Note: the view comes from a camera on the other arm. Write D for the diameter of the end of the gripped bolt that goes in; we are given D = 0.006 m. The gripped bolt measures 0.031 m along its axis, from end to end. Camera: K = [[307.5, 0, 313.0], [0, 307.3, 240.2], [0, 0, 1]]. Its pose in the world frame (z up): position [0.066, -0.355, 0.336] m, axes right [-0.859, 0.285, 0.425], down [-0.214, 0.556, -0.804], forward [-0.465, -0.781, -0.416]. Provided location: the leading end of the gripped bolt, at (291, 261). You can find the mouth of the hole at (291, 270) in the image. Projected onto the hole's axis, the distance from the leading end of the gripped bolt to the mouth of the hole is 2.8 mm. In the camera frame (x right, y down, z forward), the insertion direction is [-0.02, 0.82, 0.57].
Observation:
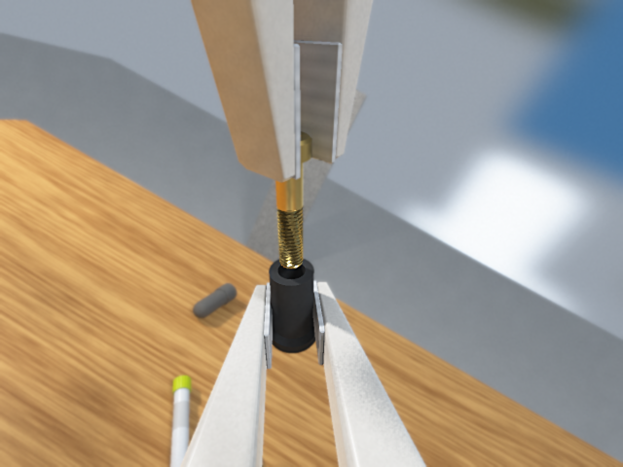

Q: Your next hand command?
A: It's lined up and straight, so slide it straight in.
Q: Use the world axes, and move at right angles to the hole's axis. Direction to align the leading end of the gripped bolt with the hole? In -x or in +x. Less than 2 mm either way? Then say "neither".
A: neither
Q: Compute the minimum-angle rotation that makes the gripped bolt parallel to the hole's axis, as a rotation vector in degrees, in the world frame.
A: [0, 0, 0]
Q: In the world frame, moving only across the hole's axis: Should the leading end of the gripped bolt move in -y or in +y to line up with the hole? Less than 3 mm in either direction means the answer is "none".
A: none
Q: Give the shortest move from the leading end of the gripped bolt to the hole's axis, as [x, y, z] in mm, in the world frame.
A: [0.0, 0.0, 0.0]
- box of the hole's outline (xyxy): [277, 261, 305, 279]
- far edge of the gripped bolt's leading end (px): (291, 254)
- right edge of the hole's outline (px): (305, 269)
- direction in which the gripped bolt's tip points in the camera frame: [-0.02, 0.82, 0.57]
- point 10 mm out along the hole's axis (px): (290, 237)
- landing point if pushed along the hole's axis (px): (291, 270)
